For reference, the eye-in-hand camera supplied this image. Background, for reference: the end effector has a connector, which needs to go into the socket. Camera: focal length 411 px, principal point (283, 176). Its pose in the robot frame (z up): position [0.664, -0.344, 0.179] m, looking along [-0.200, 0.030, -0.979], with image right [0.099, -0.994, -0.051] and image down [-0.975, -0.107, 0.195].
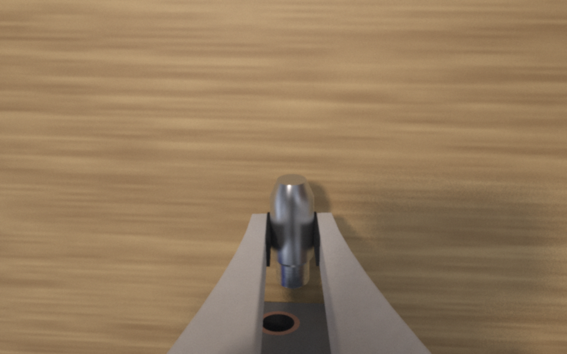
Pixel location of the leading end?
(292, 281)

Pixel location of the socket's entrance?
(277, 322)

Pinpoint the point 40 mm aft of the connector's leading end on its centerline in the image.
(291, 194)

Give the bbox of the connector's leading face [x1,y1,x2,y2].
[281, 275, 304, 289]

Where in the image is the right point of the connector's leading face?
(304, 281)

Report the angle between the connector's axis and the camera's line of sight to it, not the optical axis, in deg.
53 deg

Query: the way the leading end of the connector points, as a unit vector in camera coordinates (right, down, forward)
[0.02, 0.93, 0.38]

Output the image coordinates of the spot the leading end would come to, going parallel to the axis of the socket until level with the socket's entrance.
(292, 322)

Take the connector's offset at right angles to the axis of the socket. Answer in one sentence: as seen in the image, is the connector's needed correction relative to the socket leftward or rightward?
Its needed correction is leftward.

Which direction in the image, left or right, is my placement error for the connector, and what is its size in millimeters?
Right, 6.2 mm

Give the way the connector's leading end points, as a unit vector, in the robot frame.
[-0.98, -0.10, -0.19]

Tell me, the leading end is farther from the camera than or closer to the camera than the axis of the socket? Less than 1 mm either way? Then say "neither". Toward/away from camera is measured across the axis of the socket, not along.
neither

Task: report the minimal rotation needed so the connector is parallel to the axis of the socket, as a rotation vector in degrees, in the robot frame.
[-1, 11, 0]

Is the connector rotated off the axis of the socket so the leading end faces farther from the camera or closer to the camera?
farther

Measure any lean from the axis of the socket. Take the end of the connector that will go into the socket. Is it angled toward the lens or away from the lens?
Away from the lens

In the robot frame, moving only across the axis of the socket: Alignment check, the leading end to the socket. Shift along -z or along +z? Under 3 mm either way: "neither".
neither
